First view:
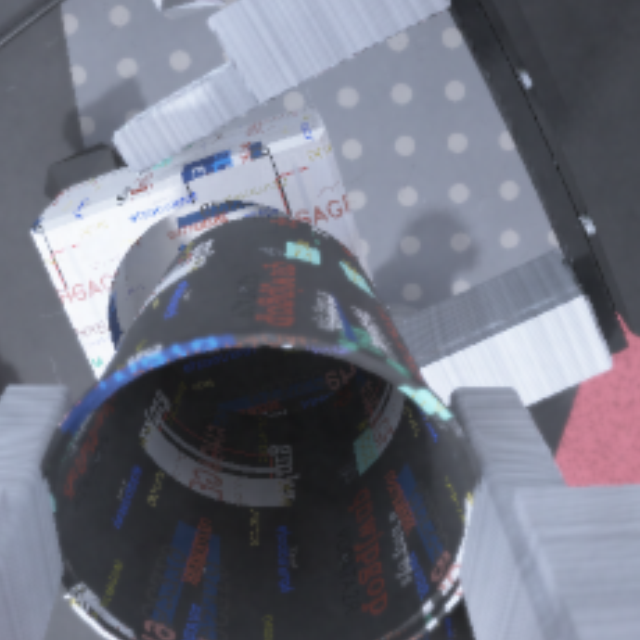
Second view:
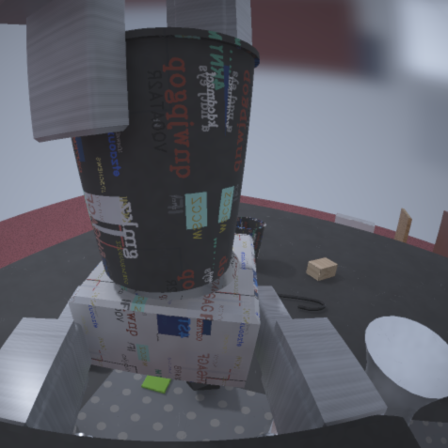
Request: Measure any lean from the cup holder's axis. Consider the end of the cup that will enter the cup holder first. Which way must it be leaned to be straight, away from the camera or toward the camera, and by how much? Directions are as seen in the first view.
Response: Away from the camera, 2°

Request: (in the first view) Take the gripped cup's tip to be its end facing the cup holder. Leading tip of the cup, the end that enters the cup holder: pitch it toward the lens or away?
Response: Away

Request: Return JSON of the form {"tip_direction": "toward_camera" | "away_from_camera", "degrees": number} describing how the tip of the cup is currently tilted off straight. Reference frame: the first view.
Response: {"tip_direction": "toward_camera", "degrees": 2}

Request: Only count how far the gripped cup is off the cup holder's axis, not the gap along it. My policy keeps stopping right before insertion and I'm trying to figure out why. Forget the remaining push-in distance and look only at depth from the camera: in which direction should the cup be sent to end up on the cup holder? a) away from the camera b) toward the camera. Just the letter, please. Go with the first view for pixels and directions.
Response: a

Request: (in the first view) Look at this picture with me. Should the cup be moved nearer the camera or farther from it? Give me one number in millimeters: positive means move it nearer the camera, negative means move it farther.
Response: -2 mm

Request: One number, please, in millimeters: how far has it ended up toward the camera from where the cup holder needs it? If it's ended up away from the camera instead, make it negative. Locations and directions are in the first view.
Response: +2 mm

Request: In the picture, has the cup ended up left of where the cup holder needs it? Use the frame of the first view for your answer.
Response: No
